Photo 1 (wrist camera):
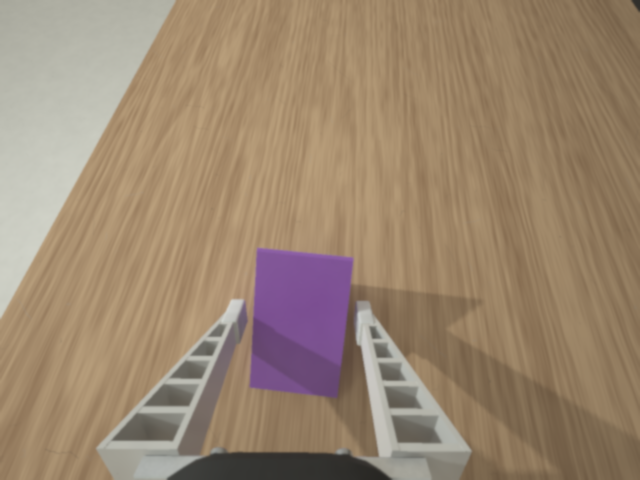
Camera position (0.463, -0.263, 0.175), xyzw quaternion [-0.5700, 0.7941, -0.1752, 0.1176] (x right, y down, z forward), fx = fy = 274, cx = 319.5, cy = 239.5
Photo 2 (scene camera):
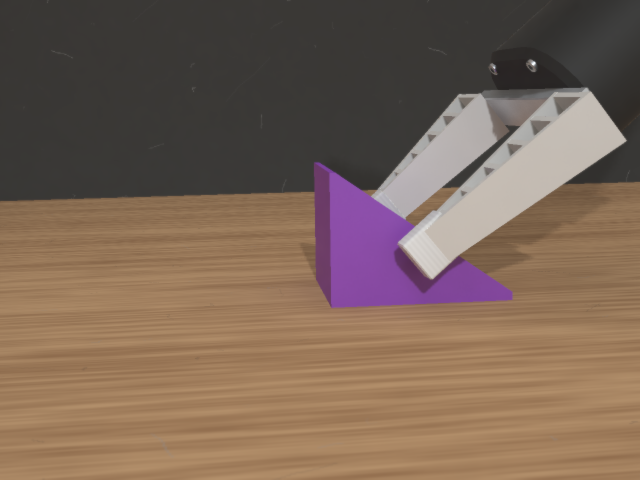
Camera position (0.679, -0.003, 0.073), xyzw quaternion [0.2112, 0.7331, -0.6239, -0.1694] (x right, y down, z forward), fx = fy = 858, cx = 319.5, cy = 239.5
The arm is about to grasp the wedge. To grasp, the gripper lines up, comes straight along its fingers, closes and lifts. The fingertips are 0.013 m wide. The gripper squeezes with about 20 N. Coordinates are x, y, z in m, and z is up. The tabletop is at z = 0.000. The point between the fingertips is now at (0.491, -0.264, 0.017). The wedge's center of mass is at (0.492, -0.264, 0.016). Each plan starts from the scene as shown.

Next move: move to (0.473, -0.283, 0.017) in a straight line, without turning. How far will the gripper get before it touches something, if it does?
About 0.006 m

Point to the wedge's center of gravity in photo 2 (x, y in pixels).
(383, 248)

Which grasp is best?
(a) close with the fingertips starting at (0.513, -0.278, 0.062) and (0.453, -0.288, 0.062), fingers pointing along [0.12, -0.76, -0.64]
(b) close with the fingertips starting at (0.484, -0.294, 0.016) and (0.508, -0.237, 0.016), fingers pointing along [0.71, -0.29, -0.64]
(b)

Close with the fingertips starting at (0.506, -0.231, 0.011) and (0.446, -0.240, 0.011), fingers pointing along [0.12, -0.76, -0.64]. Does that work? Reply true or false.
false

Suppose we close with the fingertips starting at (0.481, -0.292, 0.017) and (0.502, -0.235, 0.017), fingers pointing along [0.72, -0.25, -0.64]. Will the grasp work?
Yes.

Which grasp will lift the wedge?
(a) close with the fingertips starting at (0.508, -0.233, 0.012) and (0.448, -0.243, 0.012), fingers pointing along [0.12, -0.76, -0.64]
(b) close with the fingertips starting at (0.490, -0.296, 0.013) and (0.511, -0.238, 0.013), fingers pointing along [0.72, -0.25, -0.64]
(b)

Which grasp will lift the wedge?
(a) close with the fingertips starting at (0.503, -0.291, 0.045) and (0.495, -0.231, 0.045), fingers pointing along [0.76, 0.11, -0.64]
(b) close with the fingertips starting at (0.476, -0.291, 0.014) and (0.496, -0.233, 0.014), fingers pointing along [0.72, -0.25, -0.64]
(b)
